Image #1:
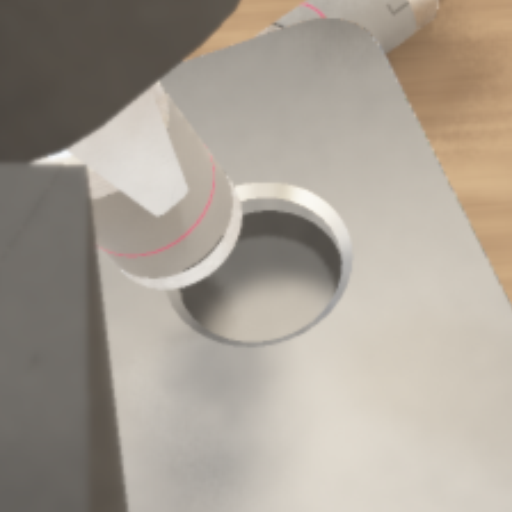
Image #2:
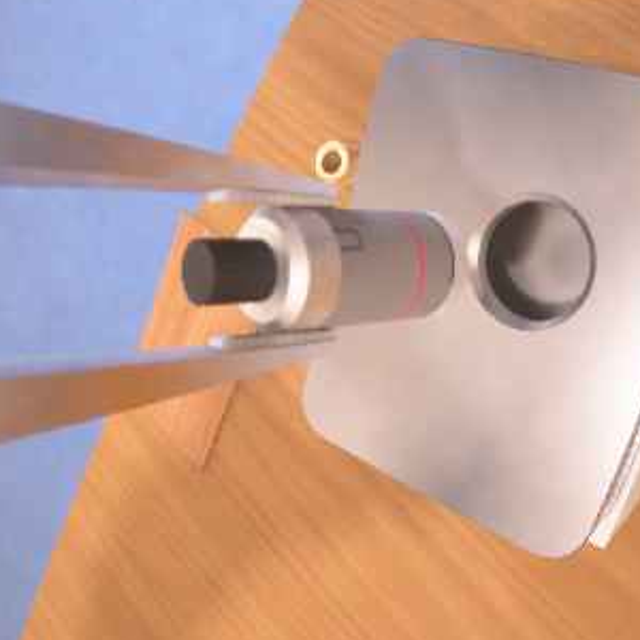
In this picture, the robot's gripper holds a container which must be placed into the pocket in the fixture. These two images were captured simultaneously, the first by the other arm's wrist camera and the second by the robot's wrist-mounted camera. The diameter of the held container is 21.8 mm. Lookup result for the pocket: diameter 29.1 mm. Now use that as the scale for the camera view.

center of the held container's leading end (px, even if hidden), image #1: (179, 228)
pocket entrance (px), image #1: (258, 261)
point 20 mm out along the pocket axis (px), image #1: (242, 199)
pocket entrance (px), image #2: (529, 261)
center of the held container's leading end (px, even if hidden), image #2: (435, 264)
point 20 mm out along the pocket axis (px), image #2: (495, 261)
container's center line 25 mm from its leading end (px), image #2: (347, 267)
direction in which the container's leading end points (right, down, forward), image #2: [0.78, -0.04, 0.62]
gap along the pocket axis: 24.7 mm
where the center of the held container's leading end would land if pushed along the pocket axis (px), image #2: (483, 263)
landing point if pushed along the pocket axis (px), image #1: (203, 304)
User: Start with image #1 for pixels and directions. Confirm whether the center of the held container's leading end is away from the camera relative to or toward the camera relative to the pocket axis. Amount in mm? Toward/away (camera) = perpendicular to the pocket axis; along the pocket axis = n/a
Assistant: toward, 5.0 mm
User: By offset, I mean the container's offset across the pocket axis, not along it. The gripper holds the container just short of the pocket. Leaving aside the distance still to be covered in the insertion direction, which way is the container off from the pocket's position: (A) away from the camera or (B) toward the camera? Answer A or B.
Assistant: B
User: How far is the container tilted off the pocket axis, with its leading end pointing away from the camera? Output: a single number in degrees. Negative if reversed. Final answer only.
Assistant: 5
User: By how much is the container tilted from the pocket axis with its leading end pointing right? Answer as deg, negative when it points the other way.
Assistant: 11
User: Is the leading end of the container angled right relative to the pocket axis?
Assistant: yes
